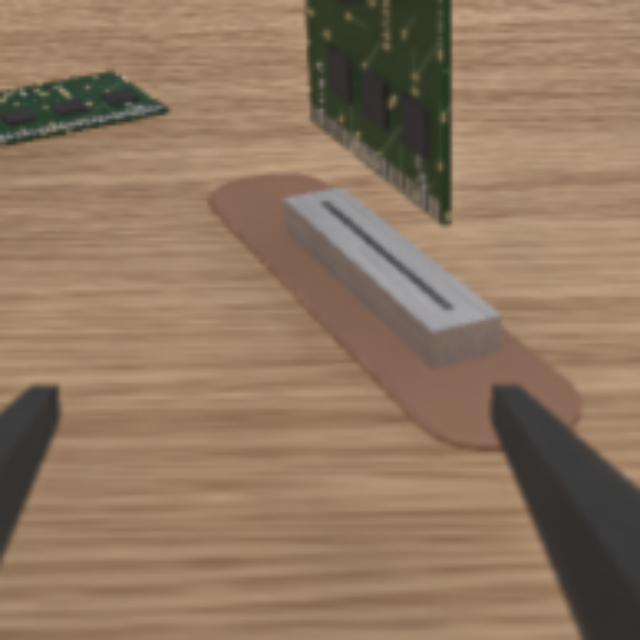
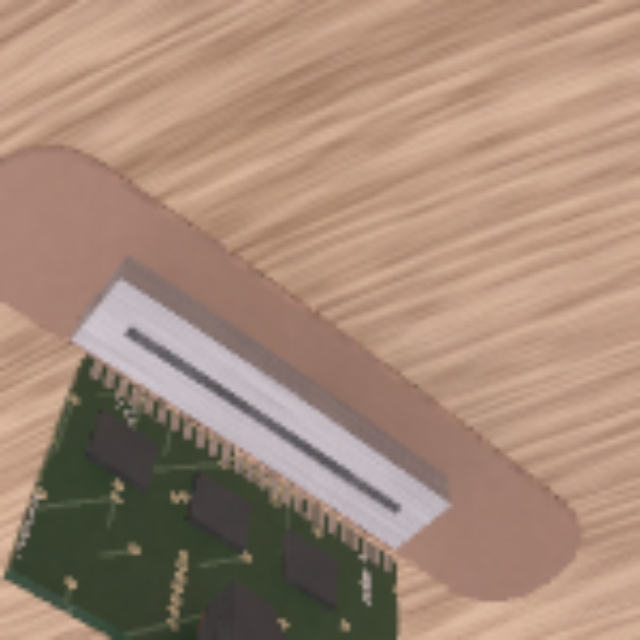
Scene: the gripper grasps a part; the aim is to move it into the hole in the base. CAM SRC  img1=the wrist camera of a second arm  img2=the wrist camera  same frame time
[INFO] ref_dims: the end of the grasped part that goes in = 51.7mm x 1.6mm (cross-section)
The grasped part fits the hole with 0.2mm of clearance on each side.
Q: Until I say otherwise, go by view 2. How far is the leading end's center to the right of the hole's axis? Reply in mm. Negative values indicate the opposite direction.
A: -2.8
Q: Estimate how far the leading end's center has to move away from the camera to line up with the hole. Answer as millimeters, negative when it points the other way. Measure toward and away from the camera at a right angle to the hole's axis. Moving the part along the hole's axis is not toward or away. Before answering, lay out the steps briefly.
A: View 2: leading end at (246, 464), hole at (270, 424)
View 1: leading end at (374, 168), hole at (381, 250)
Let g be the gap along the axis, d the offset away from view 2's camera, and s the offset to the right in view 2
s ≈ -2.8 mm
In view 2 it looks 5.5 mm out along the axis: 0.59 g + 0.81 d + 0.01 s = 5.5
In view 1 it looks 14.1 mm out along the axis: 0.91 g + 0.37 d + 0.21 s = 14.1
Solving: g = 19.0 mm, d = -7.0 mm
Final answer: 7.0
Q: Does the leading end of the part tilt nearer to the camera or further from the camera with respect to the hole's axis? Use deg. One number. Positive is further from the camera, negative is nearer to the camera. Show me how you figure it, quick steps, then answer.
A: Leading end at (246, 464)
20 mm back along its center line: (235, 566)
If it were straight, that would be at (236, 570)
The difference has a component of 4.7 px nearer to the camera
At about 6.13 px/mm, that's 4.7 / 6.13 = 0.8 mm
Its tail end leans asin(0.8 / 20) = 2° that way, so its leading end points further from the camera
Final answer: 2
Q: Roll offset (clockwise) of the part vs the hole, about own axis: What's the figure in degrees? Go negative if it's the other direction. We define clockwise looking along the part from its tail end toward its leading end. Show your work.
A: Across its leading end, its midline runs from (86, 360) to (388, 559)
Matched to the hole, that would run from (86, 360) to (388, 559)
So it's rolled about 0°
Final answer: 0
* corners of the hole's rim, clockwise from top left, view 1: (319, 203), (328, 201), (455, 307), (444, 310)
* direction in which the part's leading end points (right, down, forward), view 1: [0.05, 0.90, 0.42]
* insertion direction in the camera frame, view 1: [0.04, 0.92, 0.39]
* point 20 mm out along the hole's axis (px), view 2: (263, 512)
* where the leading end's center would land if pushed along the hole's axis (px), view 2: (255, 383)
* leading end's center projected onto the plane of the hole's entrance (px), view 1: (375, 269)
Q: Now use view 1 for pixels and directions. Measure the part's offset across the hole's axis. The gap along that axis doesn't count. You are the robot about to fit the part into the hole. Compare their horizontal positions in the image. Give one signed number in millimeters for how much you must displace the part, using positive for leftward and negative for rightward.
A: -1.1 mm
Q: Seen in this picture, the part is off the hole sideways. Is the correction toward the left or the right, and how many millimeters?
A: Toward the right, 1.1 mm
